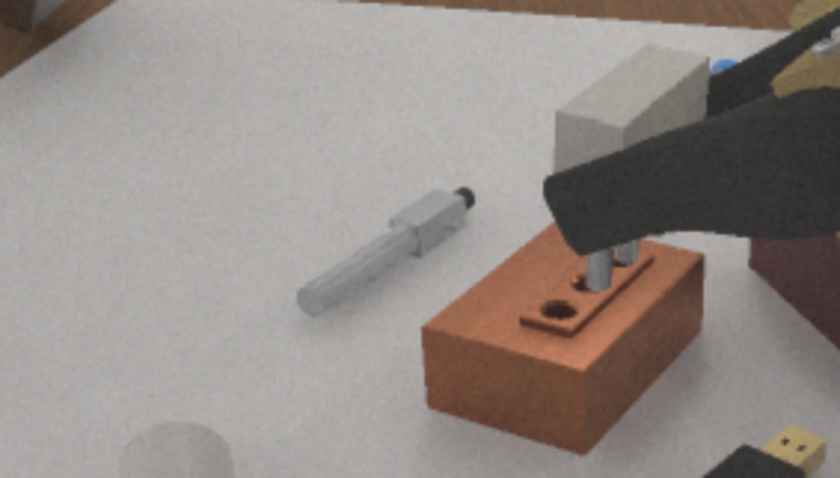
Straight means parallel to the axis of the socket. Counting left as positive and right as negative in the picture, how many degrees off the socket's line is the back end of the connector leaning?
-3°
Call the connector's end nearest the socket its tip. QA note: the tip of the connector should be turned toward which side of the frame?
Right
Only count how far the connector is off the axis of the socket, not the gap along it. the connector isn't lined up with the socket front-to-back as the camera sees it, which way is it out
forward, toward the camera
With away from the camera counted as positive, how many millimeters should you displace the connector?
9.4 mm
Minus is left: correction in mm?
-7.3 mm
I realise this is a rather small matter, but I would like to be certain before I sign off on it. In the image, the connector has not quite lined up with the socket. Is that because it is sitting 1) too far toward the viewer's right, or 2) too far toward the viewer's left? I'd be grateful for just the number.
1
